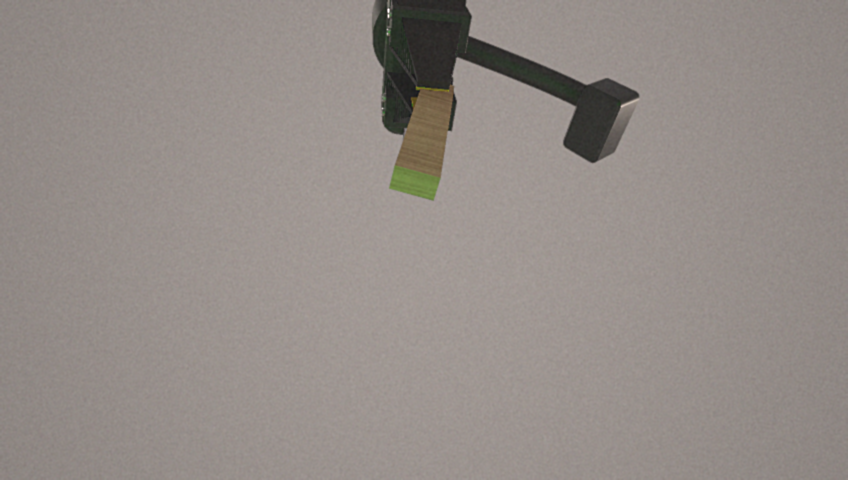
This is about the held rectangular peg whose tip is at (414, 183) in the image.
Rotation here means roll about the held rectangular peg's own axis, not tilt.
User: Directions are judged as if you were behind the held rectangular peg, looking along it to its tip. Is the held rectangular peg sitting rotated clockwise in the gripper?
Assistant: No

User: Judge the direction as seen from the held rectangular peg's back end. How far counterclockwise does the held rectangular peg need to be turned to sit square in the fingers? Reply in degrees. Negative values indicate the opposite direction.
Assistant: -7

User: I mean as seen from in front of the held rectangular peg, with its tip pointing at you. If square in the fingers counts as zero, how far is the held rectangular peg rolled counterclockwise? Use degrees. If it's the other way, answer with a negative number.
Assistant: -7

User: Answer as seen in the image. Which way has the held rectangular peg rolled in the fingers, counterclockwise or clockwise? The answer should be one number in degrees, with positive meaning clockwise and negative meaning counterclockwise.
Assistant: 7

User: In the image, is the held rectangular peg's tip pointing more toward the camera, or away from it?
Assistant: Toward
